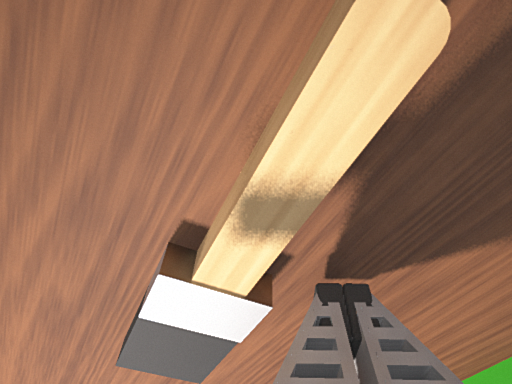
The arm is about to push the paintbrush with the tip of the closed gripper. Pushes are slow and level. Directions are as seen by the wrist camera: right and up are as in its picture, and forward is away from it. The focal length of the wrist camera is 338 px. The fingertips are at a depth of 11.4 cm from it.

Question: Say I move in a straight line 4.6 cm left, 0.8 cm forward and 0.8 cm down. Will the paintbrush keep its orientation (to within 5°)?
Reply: No.

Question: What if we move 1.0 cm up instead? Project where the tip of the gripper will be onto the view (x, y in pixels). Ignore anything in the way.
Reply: (339, 264)

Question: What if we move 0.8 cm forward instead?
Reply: (334, 288)

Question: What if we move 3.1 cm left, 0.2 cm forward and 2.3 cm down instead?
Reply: (248, 360)

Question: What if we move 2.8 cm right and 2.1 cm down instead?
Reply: (422, 355)
